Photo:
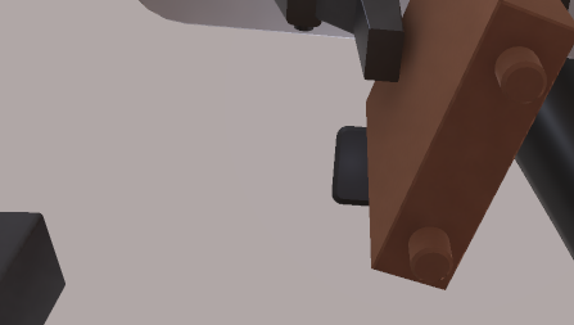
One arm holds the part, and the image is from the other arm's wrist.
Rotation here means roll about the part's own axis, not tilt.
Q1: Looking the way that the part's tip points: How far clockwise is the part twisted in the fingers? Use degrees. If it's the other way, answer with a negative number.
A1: -16
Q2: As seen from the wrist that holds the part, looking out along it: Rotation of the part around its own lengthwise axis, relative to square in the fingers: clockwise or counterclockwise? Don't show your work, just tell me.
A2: Counterclockwise
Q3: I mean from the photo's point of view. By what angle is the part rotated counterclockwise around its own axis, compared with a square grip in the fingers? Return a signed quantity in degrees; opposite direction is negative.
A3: -16
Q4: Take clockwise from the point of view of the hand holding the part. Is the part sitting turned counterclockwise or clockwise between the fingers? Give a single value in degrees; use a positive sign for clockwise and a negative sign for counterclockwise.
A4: -16
